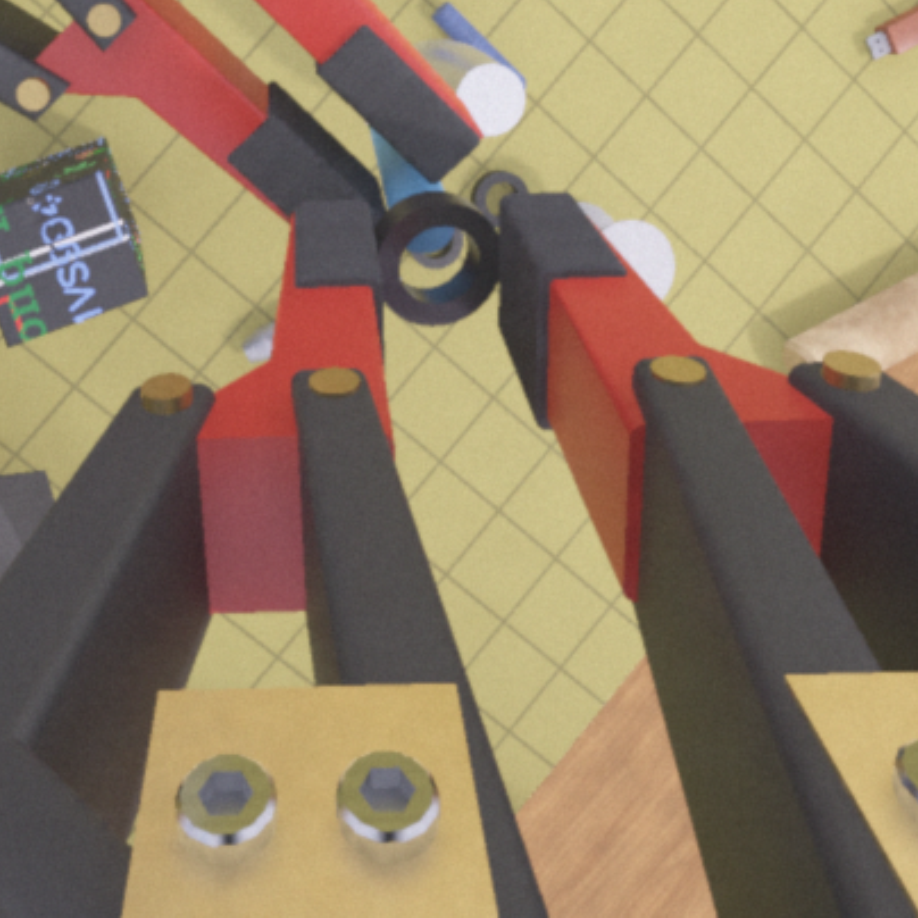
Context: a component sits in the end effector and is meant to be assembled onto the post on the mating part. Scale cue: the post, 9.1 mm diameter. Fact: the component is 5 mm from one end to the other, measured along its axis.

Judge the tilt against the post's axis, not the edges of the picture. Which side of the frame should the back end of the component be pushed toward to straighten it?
Left
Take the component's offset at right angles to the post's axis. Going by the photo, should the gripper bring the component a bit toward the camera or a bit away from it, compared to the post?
A bit toward the camera, 3 mm.
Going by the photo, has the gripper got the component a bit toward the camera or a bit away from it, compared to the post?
A bit away from the camera, 3 mm.
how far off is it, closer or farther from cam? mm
farther, 3 mm
